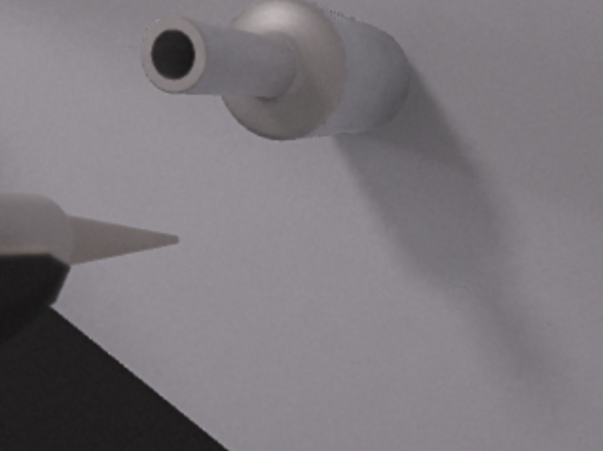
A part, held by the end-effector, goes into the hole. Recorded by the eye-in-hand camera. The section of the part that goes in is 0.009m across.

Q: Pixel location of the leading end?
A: (175, 239)

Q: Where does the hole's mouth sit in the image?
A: (172, 54)

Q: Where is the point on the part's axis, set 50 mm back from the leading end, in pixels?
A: (30, 240)

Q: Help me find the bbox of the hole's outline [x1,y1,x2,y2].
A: [151, 29, 195, 79]

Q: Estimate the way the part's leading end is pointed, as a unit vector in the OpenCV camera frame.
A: [0.17, 0.00, 0.99]

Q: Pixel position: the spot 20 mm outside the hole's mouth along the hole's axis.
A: (115, 47)

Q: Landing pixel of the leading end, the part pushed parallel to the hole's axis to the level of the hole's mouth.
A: (189, 235)

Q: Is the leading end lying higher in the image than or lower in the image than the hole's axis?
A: lower

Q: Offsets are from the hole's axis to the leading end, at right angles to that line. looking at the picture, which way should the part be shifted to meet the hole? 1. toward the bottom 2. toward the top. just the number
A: 2

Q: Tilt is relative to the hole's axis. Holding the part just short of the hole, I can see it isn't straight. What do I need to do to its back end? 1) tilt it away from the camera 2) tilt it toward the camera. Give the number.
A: 1

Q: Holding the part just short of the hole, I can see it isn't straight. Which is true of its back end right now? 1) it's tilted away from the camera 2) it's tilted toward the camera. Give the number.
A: 2

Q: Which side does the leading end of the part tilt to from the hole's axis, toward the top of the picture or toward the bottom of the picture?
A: down
